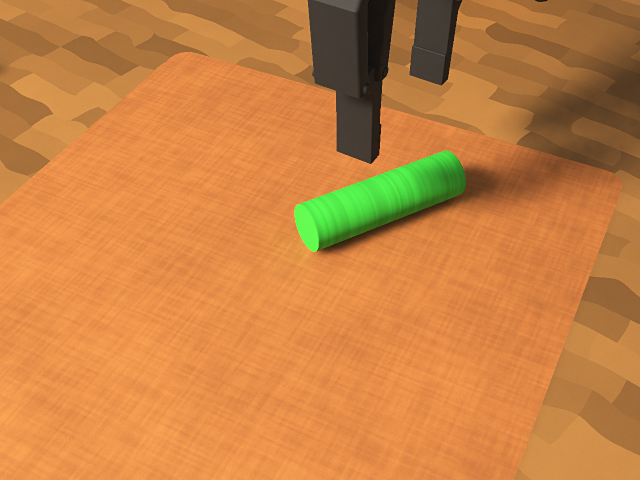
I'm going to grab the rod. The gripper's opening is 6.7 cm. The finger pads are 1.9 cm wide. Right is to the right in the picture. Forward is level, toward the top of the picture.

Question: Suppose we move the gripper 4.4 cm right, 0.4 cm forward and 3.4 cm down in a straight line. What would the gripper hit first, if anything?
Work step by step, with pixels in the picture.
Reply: Path of the gripper's tip: (395, 112) to (474, 162)
Height above the table: 6.6 cm to 3.2 cm
Nothing is in the way.
Answer: Nothing
